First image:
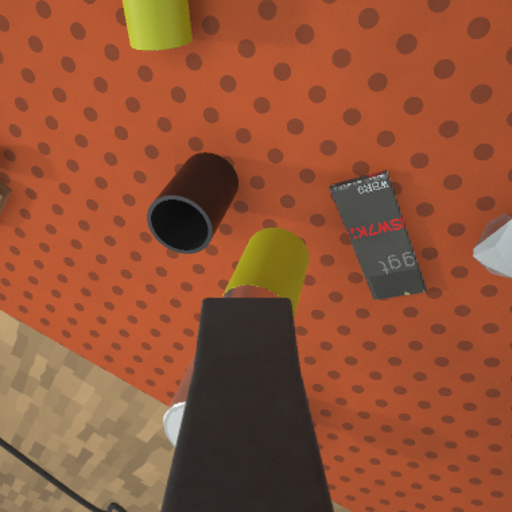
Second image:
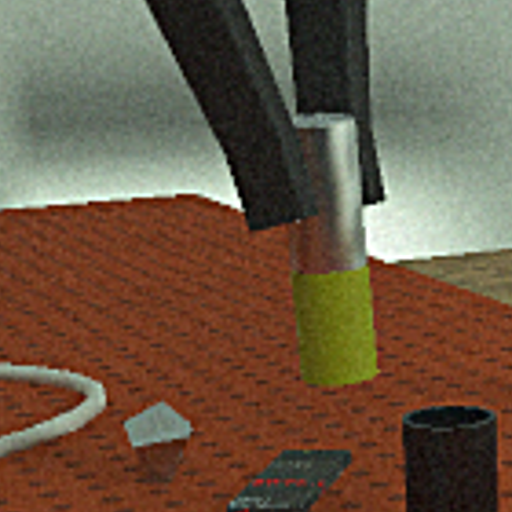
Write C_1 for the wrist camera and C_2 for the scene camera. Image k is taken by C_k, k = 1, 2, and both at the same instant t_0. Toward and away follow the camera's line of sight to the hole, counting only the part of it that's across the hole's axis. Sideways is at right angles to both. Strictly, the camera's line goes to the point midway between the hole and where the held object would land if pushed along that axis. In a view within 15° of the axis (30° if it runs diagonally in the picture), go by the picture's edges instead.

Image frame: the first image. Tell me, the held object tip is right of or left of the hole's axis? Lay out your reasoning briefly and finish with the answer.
Leading end at [277, 254], hole at [179, 225]
Gap along the axis ≈ 6.9 mm
Pushed straight in, it lands at [281, 242]
Its miss has a component of 99.0 px right
Scale that way ≈ 2.85 px/mm
Offset = 99.0 / 2.85 = 34.7 mm
Final answer: Right
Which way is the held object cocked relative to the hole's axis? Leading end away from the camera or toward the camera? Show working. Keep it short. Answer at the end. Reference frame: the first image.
If it were straight, the held object would be seen about 39° from end-on
It's seen about 35° from end-on
Its tail end leans 39 - 35 = 4° toward the camera, so its leading end points away from the camera
Final answer: Away
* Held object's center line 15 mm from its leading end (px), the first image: [267, 281]
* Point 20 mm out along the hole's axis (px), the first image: [156, 259]
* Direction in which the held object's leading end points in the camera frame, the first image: [0.26, -0.47, 0.84]
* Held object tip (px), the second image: [339, 375]
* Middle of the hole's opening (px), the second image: [449, 416]
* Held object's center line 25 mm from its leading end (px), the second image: [331, 287]
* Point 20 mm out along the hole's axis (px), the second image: [446, 342]
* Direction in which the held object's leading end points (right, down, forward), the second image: [0.05, 0.94, 0.35]
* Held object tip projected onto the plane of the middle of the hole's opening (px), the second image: [341, 400]
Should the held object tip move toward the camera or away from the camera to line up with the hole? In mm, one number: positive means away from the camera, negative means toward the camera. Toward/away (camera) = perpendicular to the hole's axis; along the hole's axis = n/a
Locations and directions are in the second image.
-23.8
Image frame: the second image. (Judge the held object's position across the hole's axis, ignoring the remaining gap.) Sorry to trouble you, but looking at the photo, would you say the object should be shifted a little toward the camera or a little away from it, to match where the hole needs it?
toward
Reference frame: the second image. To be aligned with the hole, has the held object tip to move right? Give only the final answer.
Yes
